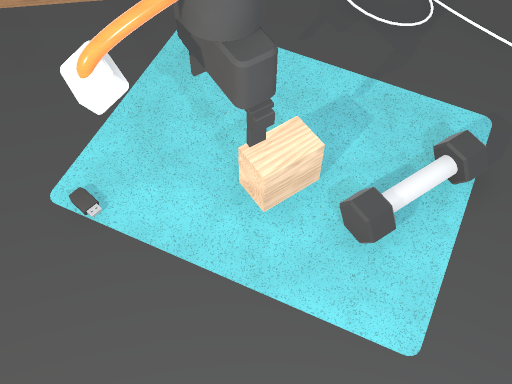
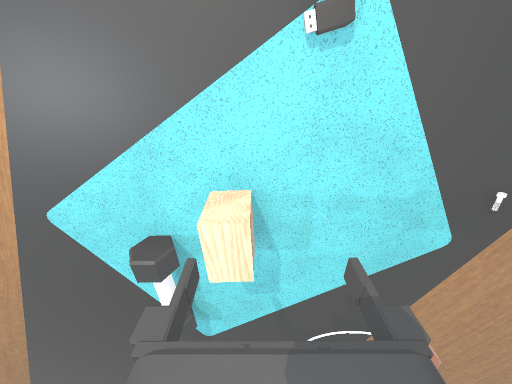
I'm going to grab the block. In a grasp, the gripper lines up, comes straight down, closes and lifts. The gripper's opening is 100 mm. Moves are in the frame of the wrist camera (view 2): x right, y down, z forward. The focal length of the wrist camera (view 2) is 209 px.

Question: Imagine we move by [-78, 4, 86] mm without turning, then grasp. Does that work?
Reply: No.
